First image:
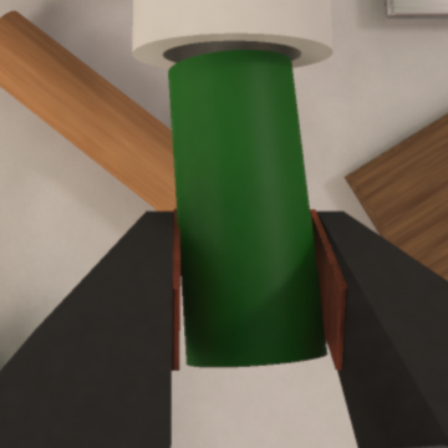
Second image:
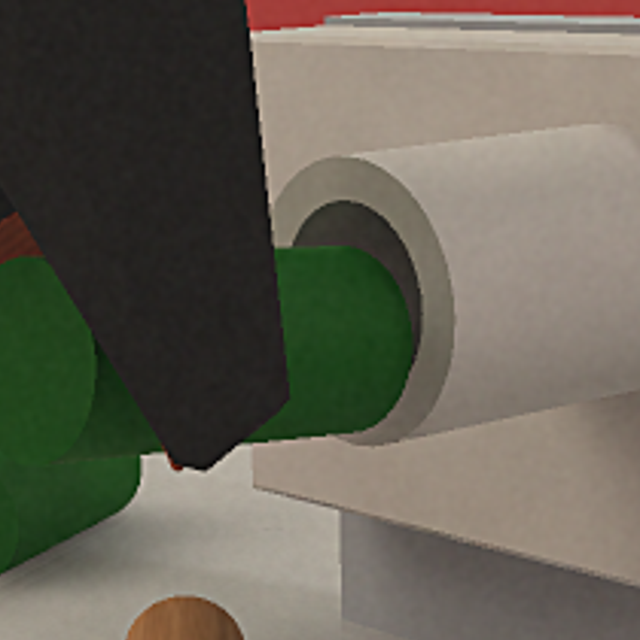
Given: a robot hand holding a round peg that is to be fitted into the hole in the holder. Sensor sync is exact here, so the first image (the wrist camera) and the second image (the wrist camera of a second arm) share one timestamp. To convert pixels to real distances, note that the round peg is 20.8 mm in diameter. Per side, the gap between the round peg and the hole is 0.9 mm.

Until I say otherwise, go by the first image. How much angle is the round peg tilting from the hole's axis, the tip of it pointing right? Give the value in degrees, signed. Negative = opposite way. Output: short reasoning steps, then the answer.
Tip at (229, 68)
30 mm back along its center line: (247, 256)
If it were straight, that would be at (231, 256)
The difference has a component of 15.1 px right
At about 6.44 px/mm, that's 15.1 / 6.44 = 2.3 mm
Its rear end leans asin(2.3 / 30) = 4° that way, so its tip points left
Answer: -4
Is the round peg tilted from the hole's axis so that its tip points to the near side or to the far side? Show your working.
If it were straight, the round peg would be seen about 80° from end-on
It's seen about 74° from end-on
Its rear end leans 80 - 74 = 6° to the near side, so its tip points to the far side
Answer: Far side
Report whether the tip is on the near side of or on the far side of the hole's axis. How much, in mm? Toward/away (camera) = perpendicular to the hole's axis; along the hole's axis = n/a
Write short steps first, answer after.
The first image: tip at (229, 68), hole at (231, 55)
The second image: tip at (342, 339), hole at (351, 301)
Let g be the gap along the axis, d the offset away from the first image's camera, and s the offset to the right in the first image
s ≈ -0.4 mm
In the first image it looks 2.2 mm out along the axis: 0.98 g + 0.2 d = 2.2
In the second image it looks 3.9 mm across the axis (down is positive): 0.99 d + 0.14 s = 3.9
Solving: g = 1.4 mm, d = 4.0 mm
Answer: 4.0 mm to the far side
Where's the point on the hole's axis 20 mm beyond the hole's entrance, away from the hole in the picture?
(233, 181)
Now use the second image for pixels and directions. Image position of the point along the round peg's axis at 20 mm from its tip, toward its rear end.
(209, 348)
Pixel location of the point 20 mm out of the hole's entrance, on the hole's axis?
(209, 326)
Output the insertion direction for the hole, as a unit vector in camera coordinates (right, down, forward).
[0.80, -0.12, 0.59]
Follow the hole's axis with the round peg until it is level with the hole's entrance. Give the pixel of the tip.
(352, 337)
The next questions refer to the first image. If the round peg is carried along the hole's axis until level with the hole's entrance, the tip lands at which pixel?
(229, 60)
